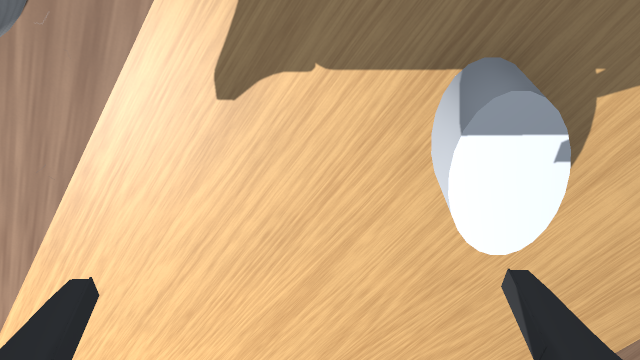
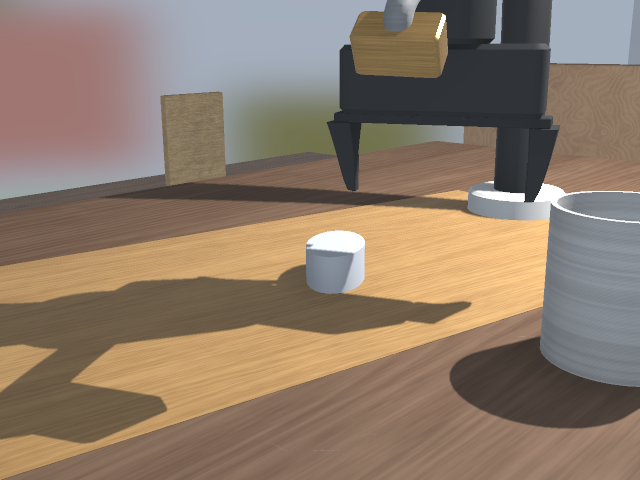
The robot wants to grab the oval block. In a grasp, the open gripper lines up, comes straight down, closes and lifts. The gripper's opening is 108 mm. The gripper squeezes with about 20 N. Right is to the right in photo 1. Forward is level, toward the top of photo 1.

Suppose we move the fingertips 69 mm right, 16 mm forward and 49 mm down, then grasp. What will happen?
It's held firmly, and lifts cleanly.

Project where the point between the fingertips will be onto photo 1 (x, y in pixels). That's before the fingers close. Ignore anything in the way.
(508, 128)

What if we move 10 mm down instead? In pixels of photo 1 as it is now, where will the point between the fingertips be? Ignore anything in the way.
(303, 256)

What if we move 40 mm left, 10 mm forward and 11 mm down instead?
(151, 227)

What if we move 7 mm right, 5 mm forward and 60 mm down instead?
(319, 142)

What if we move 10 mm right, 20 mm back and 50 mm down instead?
(330, 213)

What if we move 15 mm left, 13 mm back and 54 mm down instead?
(263, 193)

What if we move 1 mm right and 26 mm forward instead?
(305, 205)

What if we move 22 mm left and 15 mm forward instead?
(213, 243)

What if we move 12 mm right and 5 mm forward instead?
(347, 267)
